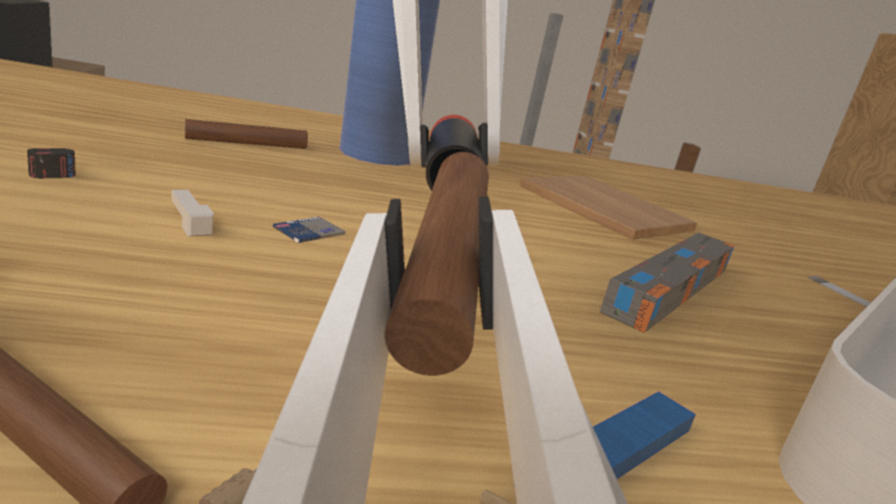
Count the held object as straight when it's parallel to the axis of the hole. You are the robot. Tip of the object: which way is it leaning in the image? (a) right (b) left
a
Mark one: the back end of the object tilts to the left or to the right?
left
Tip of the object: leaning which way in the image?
Right
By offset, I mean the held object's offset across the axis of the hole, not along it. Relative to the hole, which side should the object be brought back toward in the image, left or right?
Left
